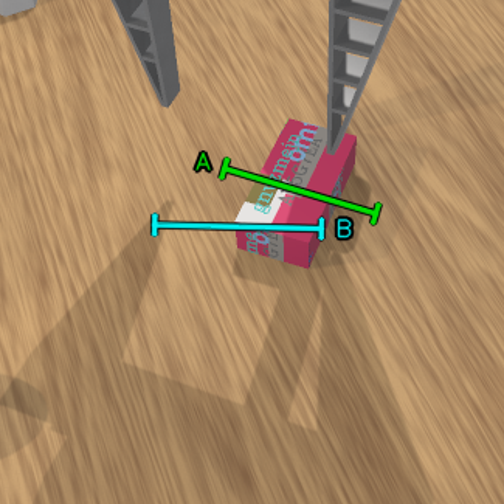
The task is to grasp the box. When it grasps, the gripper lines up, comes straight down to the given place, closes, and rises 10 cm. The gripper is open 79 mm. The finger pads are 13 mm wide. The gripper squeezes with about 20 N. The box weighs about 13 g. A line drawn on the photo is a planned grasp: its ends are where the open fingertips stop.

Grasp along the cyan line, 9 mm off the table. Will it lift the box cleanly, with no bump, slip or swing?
No.
